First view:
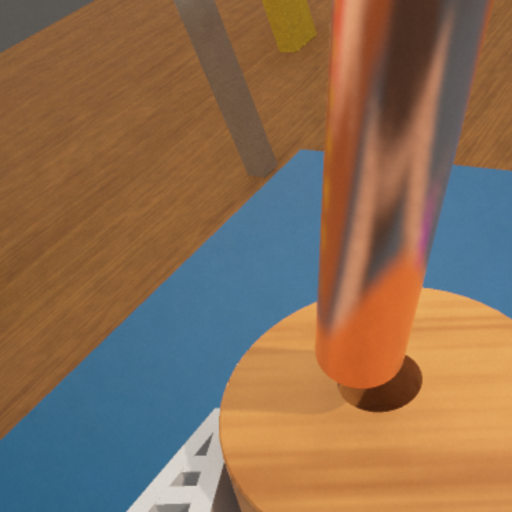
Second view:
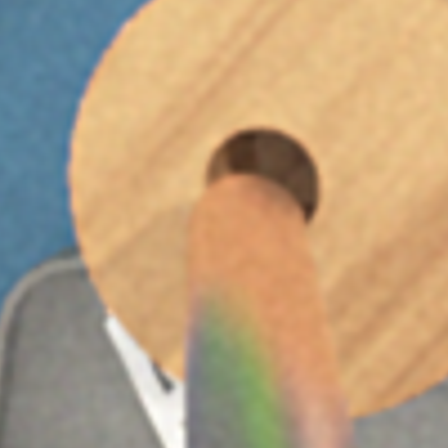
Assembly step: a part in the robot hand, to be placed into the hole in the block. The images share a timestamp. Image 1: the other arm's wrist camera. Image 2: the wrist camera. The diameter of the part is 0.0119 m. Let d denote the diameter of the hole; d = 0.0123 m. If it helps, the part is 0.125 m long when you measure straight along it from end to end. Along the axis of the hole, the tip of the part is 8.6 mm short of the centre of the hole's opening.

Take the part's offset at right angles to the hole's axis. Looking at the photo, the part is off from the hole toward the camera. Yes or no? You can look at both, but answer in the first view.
Yes
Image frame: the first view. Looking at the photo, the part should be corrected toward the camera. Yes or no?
No
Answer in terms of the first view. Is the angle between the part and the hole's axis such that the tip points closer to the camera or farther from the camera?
Farther
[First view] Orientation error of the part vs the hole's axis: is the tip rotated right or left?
Left
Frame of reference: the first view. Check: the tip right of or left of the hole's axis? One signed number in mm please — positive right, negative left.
-2
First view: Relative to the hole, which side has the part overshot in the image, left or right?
Left
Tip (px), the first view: (360, 349)
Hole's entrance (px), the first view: (379, 379)
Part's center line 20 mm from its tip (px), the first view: (375, 248)
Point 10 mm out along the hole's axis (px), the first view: (377, 328)
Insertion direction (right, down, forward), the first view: [0.01, 0.73, 0.68]
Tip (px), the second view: (246, 234)
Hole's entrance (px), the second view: (262, 186)
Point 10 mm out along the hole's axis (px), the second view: (240, 203)
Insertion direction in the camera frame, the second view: [0.19, -0.30, 0.93]
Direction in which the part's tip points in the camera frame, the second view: [-0.05, -0.33, 0.94]
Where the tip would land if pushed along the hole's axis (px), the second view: (264, 218)
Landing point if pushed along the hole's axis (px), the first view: (363, 391)
